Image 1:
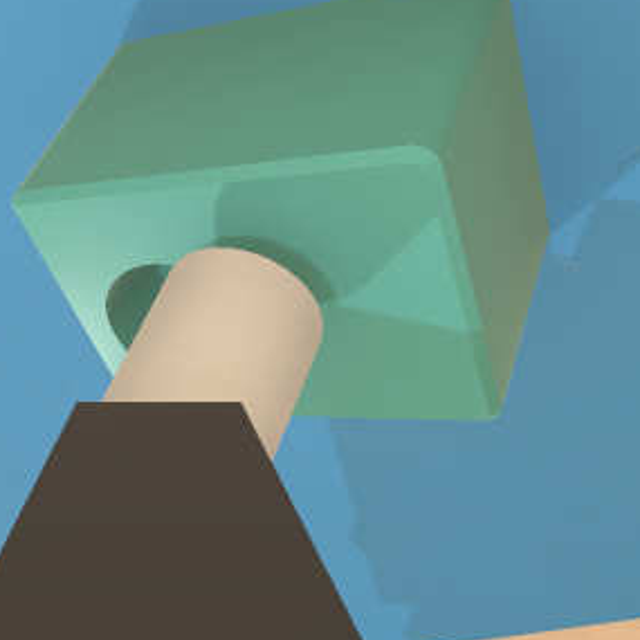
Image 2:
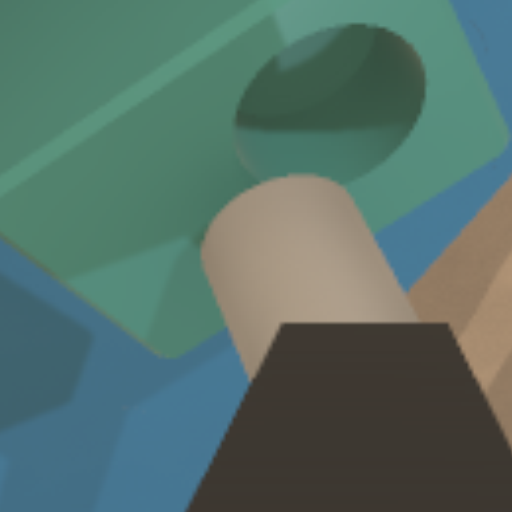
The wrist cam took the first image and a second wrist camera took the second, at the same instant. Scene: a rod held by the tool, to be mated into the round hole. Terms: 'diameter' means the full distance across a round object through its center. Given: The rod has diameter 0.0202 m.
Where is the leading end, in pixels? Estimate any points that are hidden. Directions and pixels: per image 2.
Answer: (275, 228)
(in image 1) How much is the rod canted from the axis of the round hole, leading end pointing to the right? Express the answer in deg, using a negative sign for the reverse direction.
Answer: -0.5
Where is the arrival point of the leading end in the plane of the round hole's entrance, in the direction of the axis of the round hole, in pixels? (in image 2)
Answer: (267, 212)
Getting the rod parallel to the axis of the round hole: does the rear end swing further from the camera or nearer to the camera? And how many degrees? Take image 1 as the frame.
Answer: Nearer, 1.1 degrees
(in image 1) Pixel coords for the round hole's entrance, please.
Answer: (186, 331)
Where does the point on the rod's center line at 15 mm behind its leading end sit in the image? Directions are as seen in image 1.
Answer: (206, 390)
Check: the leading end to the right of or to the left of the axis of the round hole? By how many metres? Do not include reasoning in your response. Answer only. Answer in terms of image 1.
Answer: Right, 0.005 m
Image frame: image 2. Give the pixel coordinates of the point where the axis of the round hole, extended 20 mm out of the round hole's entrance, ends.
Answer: (398, 232)
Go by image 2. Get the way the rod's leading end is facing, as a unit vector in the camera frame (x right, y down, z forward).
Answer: [-0.37, -0.75, 0.55]
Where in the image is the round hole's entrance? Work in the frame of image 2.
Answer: (332, 114)
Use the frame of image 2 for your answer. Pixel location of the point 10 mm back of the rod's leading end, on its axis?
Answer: (302, 285)
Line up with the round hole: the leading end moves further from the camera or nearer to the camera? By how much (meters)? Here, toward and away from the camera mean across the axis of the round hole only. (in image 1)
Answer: Further, 0.015 m
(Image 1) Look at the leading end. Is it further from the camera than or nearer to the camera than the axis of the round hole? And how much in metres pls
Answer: Nearer, 0.015 m
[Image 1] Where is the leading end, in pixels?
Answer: (248, 299)
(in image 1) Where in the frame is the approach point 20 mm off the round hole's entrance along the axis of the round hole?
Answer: (130, 442)
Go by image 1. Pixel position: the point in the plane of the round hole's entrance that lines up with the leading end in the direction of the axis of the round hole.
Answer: (256, 282)
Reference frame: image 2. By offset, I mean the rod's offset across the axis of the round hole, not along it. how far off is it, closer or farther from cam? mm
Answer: farther, 10 mm
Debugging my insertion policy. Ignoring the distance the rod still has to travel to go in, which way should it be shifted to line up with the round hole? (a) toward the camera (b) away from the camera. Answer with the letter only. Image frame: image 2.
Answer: a
